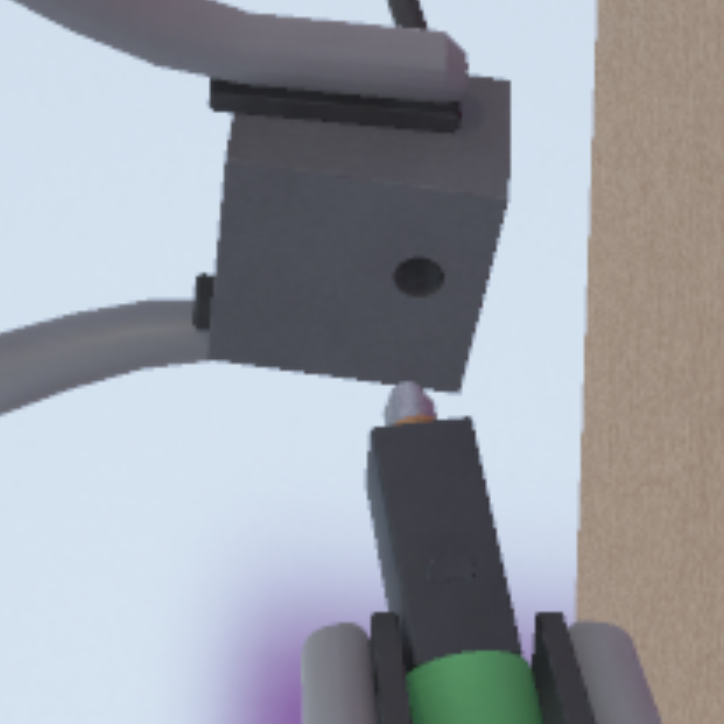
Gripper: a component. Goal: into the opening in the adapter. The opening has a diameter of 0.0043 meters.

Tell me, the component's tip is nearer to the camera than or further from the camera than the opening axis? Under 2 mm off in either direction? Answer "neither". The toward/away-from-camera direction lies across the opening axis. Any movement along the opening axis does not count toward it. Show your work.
Tip at [405, 390], opening at [418, 277]
Gap along the axis ≈ 24.3 mm
Pushed straight in, it lands at [418, 182]
Its miss has a component of 95.1 px nearer to the camera
Scale that way ≈ 9.94 px/mm
Offset = 95.1 / 9.94 = 9.6 mm
So: Nearer
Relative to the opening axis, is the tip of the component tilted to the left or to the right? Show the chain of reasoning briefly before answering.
Tip at [405, 390]
20 mm back along its center line: [453, 635]
If it were straight, that would be at [391, 600]
The difference has a component of 65.5 px to the right
At about 15.1 px/mm, that's 65.5 / 15.1 = 4.3 mm
Its back end leans asin(4.3 / 20) = 12° that way, so its tip points to the left
So: Left
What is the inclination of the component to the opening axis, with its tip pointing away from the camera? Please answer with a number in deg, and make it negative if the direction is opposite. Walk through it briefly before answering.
If it were straight, the component would be seen about 43° from end-on
It's seen about 57° from end-on
Its back end leans 57 - 43 = 14° further from the camera, so its tip points nearer to the camera
So: -14
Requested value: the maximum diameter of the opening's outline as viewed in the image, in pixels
50
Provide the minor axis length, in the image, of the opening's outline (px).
40
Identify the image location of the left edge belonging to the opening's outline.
[393, 276]
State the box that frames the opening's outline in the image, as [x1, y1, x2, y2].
[393, 257, 444, 297]
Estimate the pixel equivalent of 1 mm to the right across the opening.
11.8
